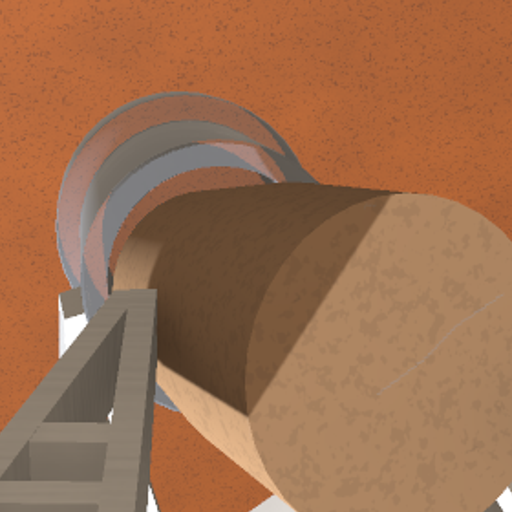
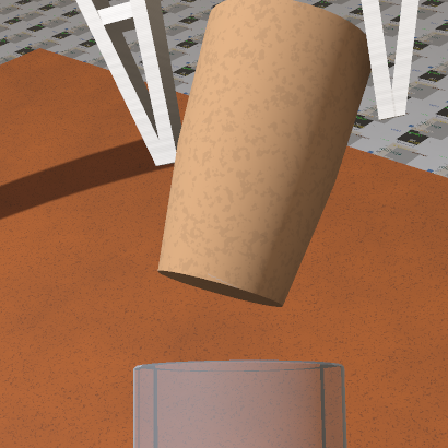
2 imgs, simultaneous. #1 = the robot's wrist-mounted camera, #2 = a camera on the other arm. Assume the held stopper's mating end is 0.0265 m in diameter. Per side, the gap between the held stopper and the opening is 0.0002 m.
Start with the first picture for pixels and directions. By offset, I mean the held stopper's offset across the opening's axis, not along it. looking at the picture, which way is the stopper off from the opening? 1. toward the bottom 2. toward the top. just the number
2
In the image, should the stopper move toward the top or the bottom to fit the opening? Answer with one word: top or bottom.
bottom
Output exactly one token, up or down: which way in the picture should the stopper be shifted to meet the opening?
down
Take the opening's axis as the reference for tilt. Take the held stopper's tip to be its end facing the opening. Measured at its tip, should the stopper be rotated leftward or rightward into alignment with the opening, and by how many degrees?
Rightward, 17°
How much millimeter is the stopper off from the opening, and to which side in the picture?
3.0 mm to the left
